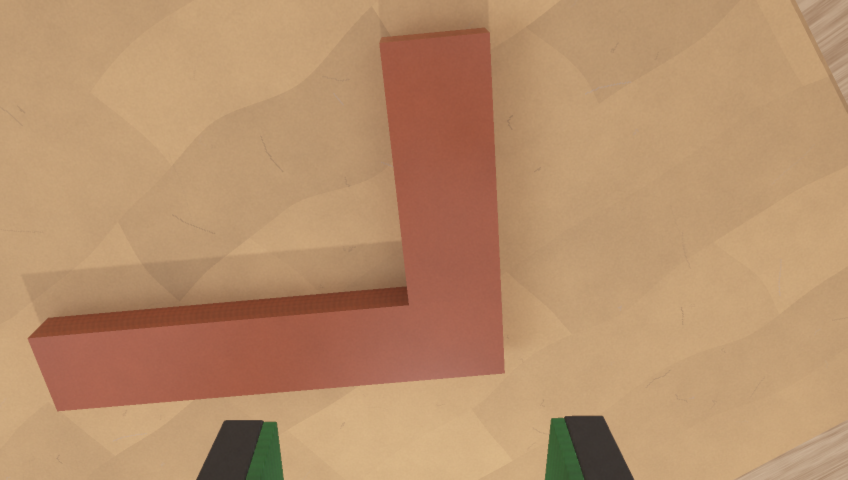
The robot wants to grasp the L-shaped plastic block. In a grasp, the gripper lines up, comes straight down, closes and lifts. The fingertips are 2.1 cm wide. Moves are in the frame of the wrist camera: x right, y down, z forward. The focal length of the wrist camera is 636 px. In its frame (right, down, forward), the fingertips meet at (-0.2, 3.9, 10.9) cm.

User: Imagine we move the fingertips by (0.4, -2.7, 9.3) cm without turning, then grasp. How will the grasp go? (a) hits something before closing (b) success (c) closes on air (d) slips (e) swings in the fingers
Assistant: a

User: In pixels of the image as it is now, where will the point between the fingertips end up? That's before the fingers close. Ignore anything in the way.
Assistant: (432, 277)

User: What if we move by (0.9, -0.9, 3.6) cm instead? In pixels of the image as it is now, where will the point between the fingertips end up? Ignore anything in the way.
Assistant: (456, 373)

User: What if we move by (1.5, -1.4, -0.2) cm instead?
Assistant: (500, 389)
